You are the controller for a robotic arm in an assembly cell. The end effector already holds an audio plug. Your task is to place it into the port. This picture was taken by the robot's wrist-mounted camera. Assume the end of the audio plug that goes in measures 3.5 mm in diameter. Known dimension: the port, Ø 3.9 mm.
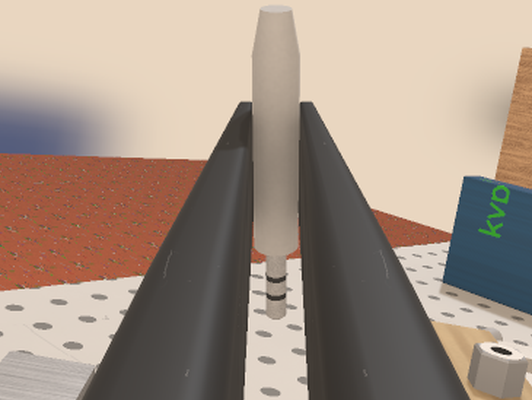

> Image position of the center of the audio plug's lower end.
(276, 315)

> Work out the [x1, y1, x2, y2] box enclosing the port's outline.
[490, 346, 512, 355]

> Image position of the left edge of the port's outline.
(490, 348)

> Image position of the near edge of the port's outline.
(502, 354)

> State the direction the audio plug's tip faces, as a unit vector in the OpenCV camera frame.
[0.00, 0.92, 0.38]

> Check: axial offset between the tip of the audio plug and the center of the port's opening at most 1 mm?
yes

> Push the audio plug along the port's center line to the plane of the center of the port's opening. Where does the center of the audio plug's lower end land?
(275, 318)

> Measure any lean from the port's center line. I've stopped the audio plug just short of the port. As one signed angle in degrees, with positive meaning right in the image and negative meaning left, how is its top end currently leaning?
-6°

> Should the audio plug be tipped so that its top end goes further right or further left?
right

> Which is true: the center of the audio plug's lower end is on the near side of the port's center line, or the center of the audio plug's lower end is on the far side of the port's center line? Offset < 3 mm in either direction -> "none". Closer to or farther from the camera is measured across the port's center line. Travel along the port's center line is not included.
near side

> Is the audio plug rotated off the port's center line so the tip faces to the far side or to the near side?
far side

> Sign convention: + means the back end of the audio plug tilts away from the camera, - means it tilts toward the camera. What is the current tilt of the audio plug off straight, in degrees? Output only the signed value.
-18

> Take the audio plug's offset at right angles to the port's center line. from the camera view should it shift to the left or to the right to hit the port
to the right

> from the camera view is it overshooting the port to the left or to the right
to the left
